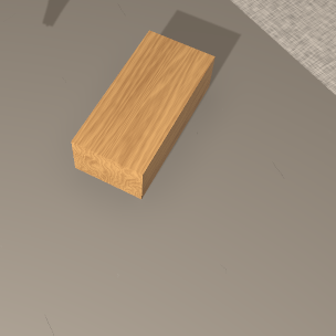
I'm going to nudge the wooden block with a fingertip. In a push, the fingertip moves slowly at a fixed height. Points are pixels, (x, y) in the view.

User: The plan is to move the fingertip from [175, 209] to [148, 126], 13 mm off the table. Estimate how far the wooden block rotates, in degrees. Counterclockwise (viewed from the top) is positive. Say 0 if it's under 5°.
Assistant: -15
